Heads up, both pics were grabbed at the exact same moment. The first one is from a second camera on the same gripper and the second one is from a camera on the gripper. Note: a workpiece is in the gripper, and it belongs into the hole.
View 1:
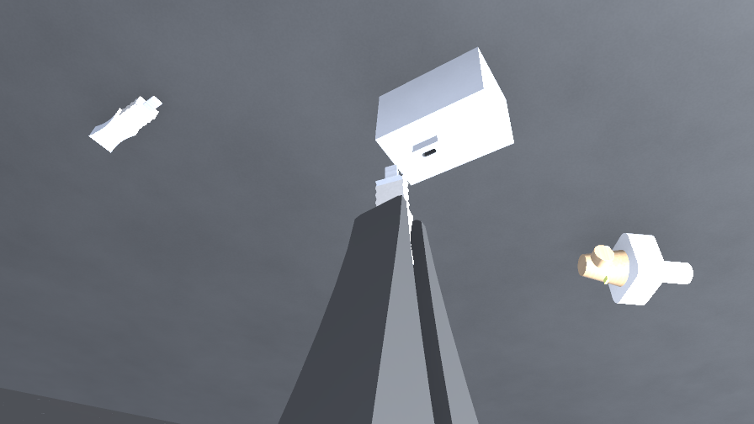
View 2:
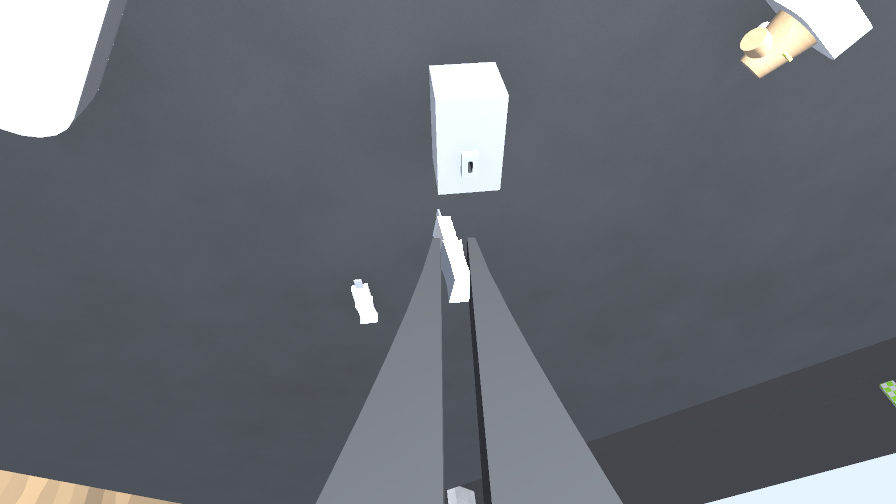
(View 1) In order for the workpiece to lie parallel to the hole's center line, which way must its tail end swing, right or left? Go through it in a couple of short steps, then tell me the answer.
Tip at (391, 166)
10 mm back along its center line: (392, 191)
If it were straight, that would be at (390, 189)
The difference has a component of 2.1 px right
At about 3.4 px/mm, that's 2.1 / 3.4 = 0.6 mm
Its tail end leans asin(0.6 / 10) = 3° that way, so its tip points left
Final answer: Left
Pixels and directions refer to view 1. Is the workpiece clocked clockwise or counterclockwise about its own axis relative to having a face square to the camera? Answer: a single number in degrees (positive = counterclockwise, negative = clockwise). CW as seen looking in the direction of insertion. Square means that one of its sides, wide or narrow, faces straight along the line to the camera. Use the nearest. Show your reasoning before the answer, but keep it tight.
Across its tip, its midline runs from (385, 168) to (397, 164)
Square to the camera, that would run from (384, 166) to (398, 166)
So it's rolled about 20° counterclockwise
Final answer: 20
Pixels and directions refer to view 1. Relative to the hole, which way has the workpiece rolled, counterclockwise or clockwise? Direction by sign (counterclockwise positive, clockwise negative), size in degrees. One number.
-11
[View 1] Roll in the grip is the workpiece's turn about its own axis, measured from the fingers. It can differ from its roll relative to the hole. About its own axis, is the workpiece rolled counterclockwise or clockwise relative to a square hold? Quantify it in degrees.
Clockwise, 11 degrees
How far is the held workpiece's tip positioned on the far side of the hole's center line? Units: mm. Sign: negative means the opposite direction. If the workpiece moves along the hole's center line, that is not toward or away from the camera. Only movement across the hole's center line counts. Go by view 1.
-9.0
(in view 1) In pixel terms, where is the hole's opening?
(429, 152)
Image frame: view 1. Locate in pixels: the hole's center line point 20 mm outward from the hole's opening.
(429, 194)
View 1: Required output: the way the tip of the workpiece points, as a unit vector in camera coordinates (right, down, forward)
[-0.01, -0.79, 0.61]
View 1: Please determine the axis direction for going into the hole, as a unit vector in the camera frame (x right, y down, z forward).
[0.05, -0.73, 0.68]
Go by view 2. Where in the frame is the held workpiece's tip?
(437, 213)
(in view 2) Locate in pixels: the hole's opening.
(470, 167)
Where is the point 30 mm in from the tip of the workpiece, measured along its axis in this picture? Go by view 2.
(457, 276)
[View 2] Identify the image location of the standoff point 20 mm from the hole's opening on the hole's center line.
(478, 202)
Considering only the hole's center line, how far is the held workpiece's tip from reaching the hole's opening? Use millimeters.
17.5 mm
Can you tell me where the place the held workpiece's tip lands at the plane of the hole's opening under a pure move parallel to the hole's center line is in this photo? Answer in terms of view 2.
(433, 182)
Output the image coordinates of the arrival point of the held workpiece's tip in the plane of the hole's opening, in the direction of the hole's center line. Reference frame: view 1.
(393, 131)
